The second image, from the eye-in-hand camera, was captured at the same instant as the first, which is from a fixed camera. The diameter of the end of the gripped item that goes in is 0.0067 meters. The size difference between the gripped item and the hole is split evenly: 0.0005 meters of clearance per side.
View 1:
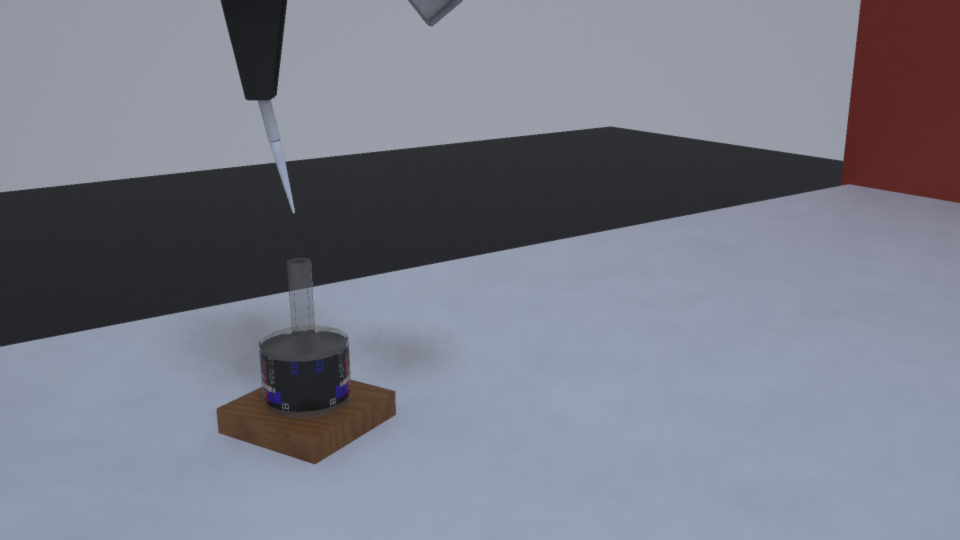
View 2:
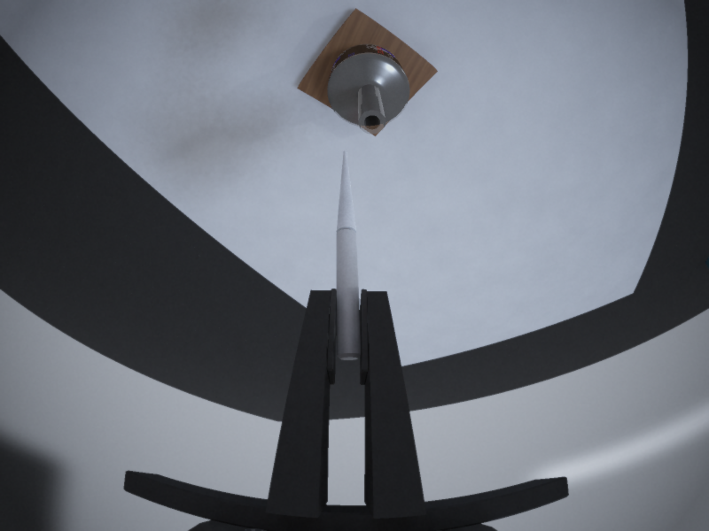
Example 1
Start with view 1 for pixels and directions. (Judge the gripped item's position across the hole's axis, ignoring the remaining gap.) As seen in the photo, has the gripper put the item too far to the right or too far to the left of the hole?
It has put it too far to the left.
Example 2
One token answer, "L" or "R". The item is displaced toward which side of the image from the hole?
L
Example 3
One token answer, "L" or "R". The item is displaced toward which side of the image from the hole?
L
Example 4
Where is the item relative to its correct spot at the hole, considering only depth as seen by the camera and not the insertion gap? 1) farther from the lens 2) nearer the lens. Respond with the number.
1
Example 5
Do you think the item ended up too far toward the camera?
No
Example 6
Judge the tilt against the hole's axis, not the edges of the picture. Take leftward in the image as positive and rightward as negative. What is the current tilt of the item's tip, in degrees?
-11°
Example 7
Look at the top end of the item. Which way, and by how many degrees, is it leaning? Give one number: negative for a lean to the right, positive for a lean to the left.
+11°
